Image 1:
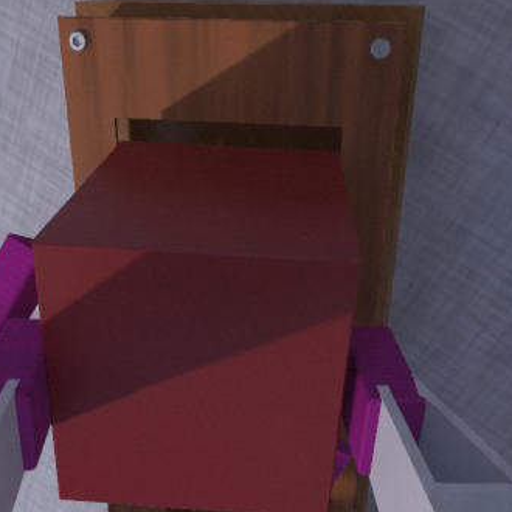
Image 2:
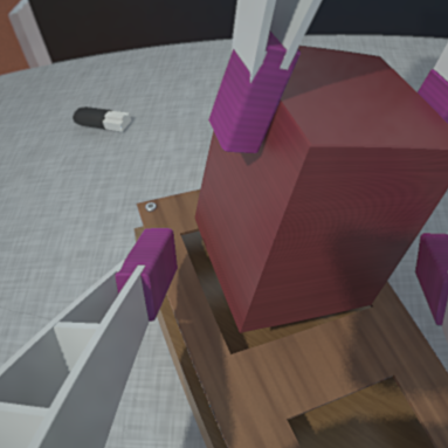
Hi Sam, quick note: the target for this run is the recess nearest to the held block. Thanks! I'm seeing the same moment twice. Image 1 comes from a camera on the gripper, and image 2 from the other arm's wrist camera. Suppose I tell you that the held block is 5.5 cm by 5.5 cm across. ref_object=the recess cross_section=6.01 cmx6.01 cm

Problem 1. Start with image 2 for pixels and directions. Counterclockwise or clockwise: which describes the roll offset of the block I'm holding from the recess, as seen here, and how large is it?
Clockwise, 1.9°.

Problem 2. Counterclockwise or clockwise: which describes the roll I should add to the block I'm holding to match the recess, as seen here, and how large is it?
Counterclockwise, 1.9°.

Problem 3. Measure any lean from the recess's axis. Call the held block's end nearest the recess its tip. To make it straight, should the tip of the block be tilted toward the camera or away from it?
The tip should be tilted 4.0° away from the camera.

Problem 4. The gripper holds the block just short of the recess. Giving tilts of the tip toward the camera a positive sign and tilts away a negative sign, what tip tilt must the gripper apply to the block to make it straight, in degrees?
-4.0°

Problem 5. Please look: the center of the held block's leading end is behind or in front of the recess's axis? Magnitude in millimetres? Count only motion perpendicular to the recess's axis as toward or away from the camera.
in front, 0.7 mm

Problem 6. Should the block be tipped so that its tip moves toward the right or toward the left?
Its tip should move toward the right.
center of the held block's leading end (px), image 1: (226, 250)
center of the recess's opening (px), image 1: (225, 236)
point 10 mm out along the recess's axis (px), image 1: (217, 247)
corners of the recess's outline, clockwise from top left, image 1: (114, 117), (342, 127), (326, 344), (129, 325)
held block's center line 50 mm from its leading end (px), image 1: (208, 329)
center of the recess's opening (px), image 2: (273, 268)
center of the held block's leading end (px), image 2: (281, 261)
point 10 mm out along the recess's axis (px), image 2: (276, 252)
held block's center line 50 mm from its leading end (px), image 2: (323, 160)
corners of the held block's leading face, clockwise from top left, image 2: (194, 218), (312, 208), (370, 305), (239, 333)
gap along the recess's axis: 6.0 mm
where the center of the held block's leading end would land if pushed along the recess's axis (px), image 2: (279, 271)
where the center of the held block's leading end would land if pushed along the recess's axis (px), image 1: (231, 243)

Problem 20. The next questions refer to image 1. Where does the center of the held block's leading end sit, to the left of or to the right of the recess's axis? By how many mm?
right, 1.6 mm
